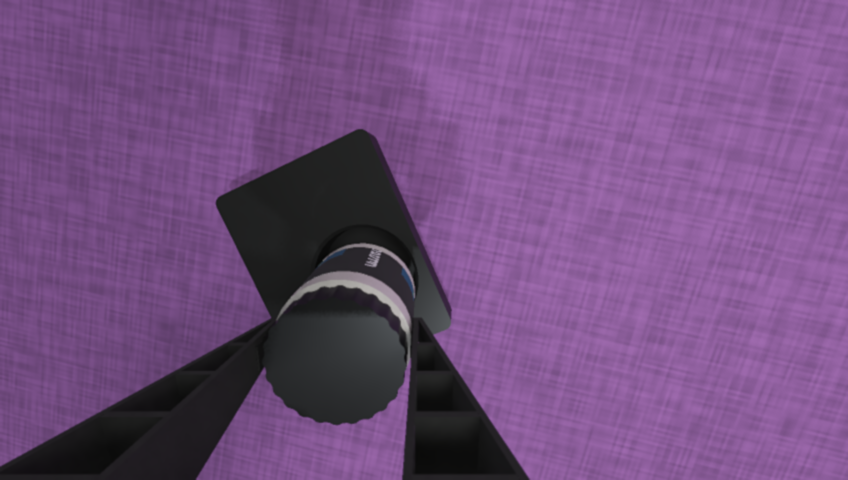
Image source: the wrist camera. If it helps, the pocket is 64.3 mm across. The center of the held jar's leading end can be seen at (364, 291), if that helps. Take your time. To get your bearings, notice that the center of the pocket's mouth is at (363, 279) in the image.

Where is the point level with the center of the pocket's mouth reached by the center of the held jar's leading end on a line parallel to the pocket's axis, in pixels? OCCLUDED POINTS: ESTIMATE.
(373, 281)
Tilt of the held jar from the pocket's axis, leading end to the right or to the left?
Left
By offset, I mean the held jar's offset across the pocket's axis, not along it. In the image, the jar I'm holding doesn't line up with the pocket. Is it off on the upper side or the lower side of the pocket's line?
lower
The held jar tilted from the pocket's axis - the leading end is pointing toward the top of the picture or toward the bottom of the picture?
Up
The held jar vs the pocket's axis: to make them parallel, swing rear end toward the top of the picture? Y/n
Yes
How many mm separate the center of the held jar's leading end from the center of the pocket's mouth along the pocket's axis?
21.3 mm
